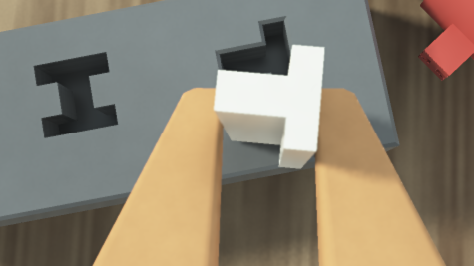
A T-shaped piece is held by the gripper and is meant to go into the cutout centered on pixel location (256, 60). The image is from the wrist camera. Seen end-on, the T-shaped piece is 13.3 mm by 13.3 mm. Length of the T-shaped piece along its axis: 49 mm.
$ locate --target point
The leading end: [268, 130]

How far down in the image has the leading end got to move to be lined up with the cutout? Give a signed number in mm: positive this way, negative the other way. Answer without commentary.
-13.5
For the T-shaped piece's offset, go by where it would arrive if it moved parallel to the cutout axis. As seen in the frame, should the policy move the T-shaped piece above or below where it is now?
Above
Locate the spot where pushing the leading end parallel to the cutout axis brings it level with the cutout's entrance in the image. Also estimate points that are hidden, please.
[268, 130]
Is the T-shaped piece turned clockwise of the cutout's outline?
Yes.
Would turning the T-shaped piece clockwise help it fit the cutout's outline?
No.
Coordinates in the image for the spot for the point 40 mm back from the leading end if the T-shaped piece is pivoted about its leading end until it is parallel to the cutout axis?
[268, 103]
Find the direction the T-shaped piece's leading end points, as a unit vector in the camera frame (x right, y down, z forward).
[0.05, 0.15, 0.99]
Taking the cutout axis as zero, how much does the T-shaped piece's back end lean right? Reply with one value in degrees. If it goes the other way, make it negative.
0
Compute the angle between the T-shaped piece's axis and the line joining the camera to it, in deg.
5°
